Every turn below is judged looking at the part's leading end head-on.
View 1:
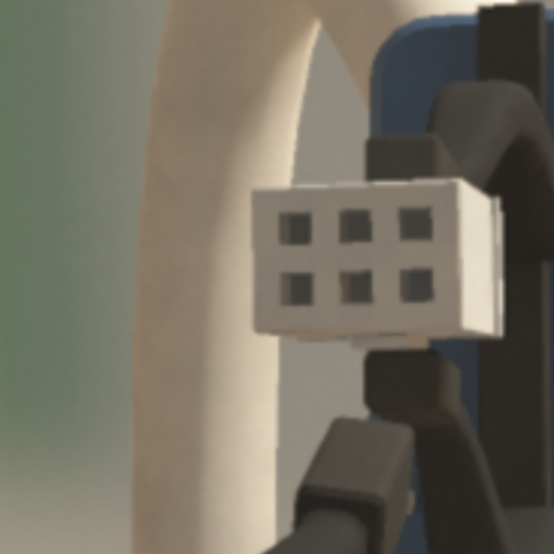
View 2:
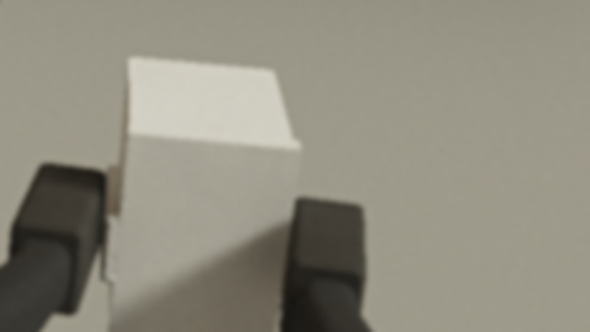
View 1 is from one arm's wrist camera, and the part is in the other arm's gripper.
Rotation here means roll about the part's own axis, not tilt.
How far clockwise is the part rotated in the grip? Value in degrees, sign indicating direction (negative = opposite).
0
